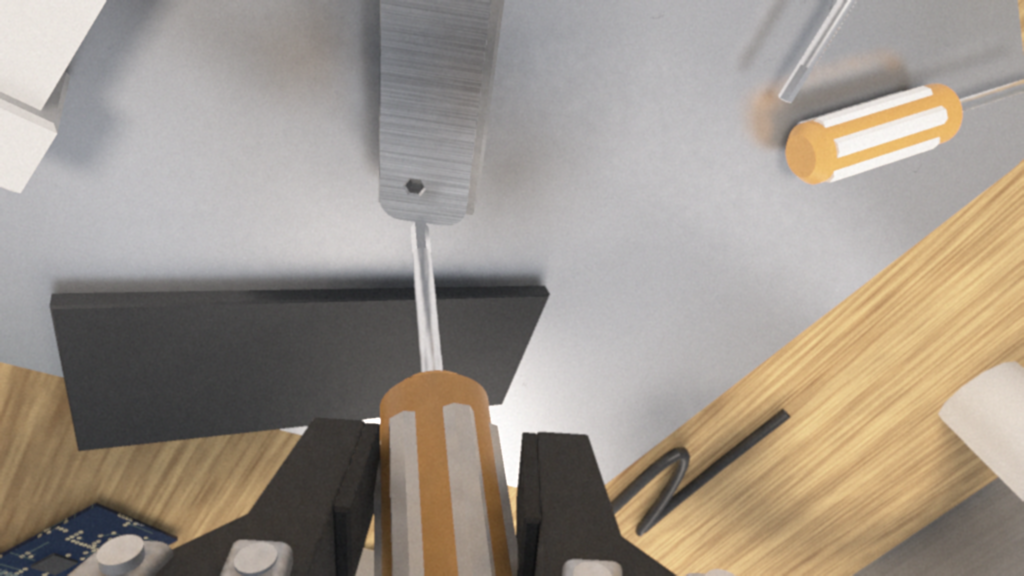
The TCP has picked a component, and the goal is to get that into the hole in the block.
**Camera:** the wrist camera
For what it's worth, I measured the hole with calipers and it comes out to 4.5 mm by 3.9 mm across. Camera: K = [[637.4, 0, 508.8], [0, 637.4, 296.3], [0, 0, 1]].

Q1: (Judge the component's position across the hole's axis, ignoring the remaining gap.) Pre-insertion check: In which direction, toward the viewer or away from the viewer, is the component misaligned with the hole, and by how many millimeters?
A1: Away from the viewer, 5.4 mm
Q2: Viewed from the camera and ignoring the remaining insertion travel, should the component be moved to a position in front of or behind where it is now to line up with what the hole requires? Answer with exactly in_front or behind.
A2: in_front
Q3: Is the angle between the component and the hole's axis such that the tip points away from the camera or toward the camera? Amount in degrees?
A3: 0°
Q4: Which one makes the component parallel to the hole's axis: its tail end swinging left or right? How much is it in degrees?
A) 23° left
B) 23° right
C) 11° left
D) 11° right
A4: C
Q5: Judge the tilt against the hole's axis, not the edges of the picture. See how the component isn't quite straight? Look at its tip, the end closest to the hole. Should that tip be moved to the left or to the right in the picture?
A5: Right
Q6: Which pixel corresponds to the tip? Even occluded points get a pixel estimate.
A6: (419, 227)
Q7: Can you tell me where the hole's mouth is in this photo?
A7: (414, 187)
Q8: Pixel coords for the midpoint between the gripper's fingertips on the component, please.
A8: (449, 461)
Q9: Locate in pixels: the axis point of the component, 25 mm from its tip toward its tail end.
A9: (425, 301)
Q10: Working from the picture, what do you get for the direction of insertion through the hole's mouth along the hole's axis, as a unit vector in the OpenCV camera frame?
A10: [0.03, -0.67, 0.74]
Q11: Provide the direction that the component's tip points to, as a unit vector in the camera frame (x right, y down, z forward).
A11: [-0.15, -0.70, 0.70]
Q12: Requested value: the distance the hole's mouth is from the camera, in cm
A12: 15.6 cm
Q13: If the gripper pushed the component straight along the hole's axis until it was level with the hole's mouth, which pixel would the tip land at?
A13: (423, 209)
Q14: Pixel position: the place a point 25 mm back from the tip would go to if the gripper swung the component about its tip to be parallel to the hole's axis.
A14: (403, 297)
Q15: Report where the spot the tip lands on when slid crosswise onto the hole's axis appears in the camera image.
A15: (409, 205)
